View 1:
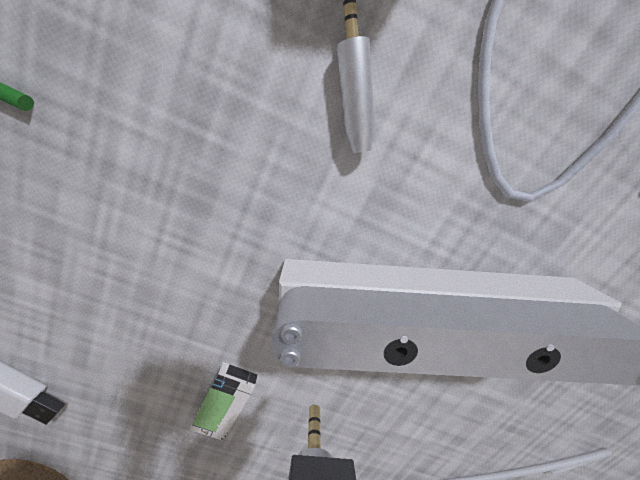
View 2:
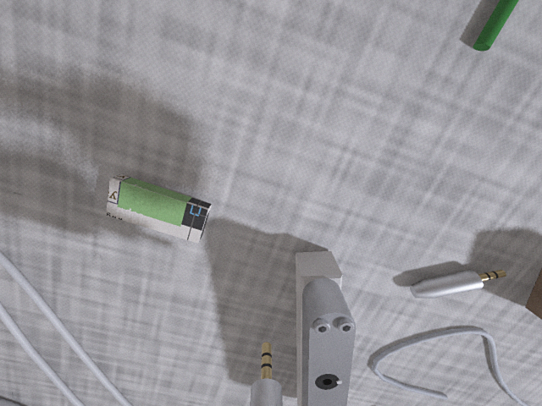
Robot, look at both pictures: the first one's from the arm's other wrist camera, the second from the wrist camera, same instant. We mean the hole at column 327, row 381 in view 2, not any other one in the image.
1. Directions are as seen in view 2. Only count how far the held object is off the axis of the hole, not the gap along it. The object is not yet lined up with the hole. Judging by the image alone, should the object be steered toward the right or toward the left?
Toward the right
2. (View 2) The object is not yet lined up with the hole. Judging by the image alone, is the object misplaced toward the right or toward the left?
Toward the left
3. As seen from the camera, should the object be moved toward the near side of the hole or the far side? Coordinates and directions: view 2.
far
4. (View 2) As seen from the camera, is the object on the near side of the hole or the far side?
near
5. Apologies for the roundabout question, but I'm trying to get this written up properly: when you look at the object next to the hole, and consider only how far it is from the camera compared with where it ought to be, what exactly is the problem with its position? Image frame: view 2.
It's too close to the camera
